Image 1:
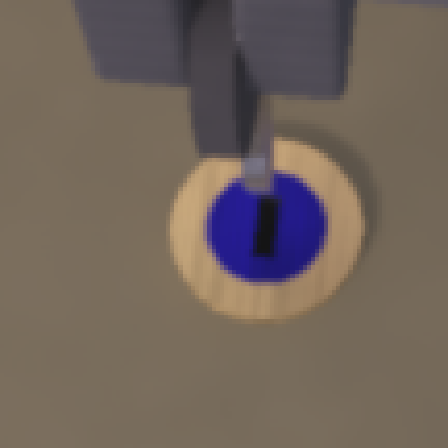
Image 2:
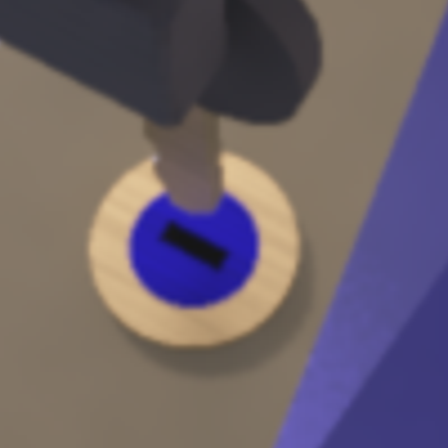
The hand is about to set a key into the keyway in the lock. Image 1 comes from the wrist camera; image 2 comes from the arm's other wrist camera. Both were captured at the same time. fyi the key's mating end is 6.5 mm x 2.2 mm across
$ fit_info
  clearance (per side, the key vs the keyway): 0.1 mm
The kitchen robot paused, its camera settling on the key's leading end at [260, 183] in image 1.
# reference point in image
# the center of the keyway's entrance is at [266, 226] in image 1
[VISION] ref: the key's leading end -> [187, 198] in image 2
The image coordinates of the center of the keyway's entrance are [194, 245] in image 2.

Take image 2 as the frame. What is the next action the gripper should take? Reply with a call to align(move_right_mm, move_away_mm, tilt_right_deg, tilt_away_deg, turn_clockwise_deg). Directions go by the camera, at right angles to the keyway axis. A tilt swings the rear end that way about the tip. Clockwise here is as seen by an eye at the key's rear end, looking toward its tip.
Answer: align(0.1, 0.0, 0, 0, 0)
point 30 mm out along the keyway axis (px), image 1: [250, 104]
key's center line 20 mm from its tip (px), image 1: [249, 95]
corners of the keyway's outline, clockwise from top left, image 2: [170, 218], [231, 251], [218, 272], [157, 239]
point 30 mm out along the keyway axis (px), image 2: [178, 116]
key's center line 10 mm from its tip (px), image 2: [181, 154]
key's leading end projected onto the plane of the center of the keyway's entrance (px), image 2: [193, 245]
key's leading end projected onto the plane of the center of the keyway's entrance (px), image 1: [266, 227]
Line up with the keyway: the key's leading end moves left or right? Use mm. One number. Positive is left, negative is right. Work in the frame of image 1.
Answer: 0
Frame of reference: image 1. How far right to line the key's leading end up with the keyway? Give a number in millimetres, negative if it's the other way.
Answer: 0
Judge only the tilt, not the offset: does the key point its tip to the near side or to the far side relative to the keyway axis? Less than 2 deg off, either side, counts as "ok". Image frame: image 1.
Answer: ok
